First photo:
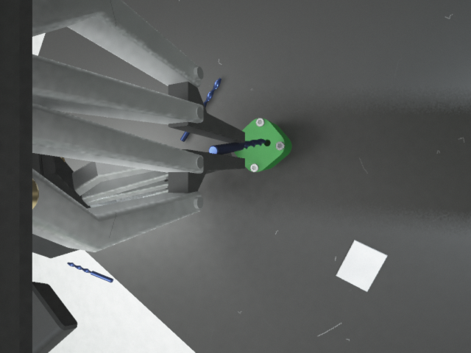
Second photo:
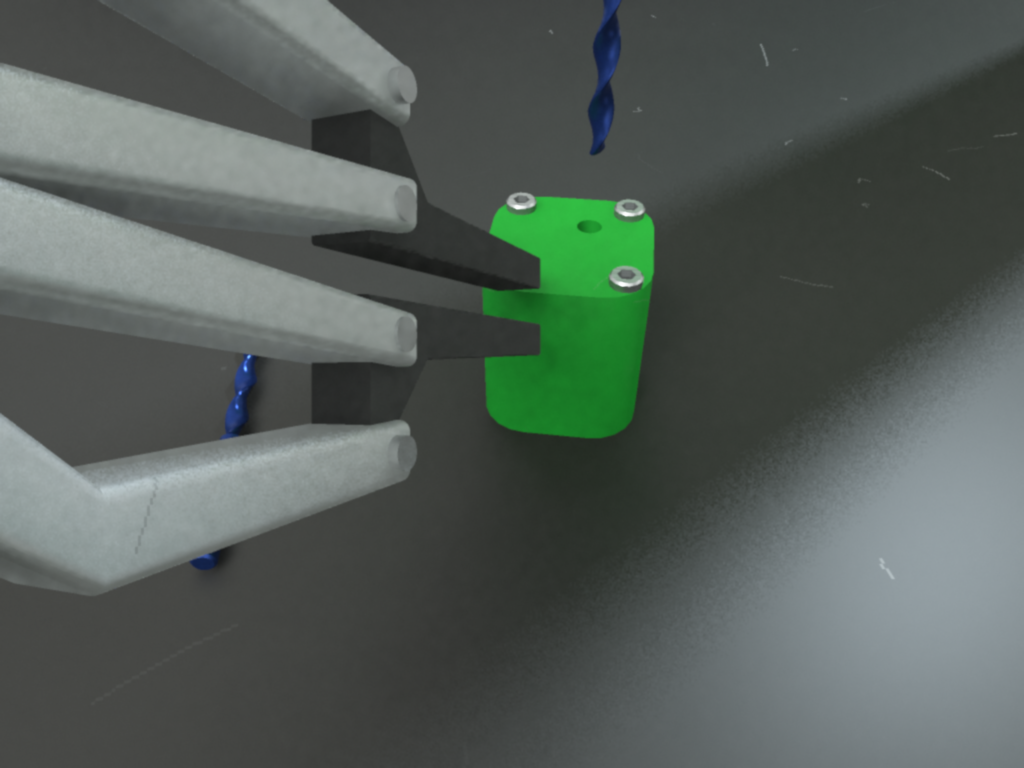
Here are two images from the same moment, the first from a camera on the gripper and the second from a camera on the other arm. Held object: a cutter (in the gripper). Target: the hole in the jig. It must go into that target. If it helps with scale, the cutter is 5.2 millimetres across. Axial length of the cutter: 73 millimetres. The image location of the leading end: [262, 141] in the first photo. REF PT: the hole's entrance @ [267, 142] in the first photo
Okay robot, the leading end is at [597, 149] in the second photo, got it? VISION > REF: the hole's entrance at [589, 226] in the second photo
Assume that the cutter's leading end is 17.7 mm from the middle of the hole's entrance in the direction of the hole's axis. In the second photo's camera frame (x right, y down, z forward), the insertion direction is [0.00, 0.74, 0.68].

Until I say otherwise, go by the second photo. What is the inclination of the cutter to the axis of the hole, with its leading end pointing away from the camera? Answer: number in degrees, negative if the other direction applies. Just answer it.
7

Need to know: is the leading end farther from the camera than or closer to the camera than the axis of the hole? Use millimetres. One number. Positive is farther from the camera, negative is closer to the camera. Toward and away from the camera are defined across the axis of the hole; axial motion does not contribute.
1
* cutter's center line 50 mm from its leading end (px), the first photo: [233, 147]
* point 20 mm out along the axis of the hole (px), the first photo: [260, 141]
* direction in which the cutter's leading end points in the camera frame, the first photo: [0.41, -0.17, 0.89]
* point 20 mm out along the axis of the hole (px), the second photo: [595, 139]
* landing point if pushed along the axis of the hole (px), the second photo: [591, 225]
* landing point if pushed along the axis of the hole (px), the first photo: [268, 142]
